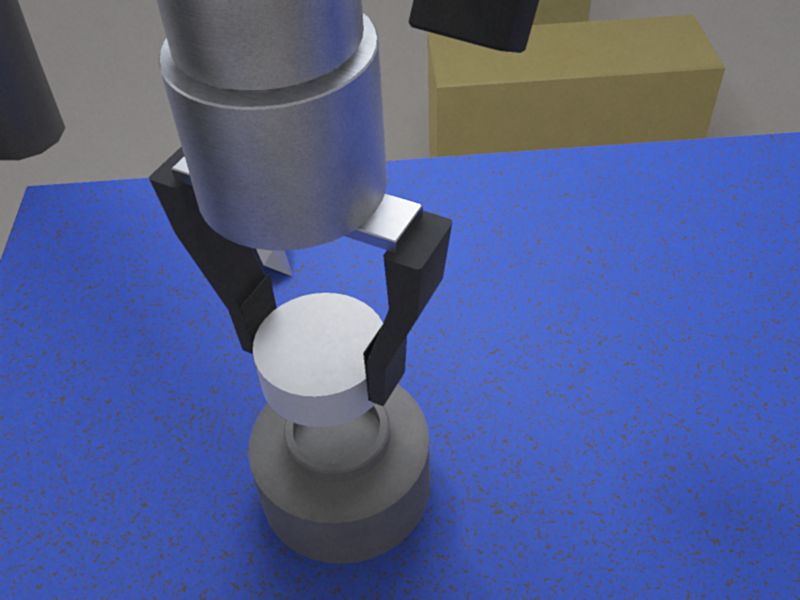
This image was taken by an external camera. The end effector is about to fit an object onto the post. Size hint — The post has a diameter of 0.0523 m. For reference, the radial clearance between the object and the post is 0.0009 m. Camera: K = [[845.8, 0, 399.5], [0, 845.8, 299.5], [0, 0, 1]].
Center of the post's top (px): (336, 425)
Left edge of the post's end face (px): (285, 434)
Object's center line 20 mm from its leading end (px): (320, 345)
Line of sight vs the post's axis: 35°
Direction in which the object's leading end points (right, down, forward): [0.04, 0.67, 0.74]
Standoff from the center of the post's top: 43.9 mm
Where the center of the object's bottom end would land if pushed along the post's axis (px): (334, 428)
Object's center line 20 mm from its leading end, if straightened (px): (320, 345)
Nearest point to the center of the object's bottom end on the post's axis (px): (327, 370)
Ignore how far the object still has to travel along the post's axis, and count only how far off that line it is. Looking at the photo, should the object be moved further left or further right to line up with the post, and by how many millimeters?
Further right, 1.3 mm
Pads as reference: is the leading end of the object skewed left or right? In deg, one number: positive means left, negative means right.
0
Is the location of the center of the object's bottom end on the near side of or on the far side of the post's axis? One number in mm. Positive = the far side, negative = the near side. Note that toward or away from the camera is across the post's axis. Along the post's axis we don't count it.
-1.5
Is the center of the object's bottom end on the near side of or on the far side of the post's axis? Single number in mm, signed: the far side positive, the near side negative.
-1.5
